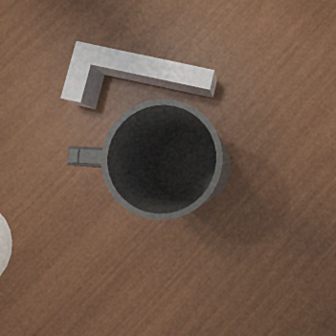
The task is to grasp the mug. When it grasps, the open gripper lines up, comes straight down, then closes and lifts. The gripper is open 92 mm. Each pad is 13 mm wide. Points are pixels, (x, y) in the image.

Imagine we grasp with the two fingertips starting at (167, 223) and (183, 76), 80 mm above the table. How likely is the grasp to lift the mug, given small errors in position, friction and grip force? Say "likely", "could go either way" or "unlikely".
likely
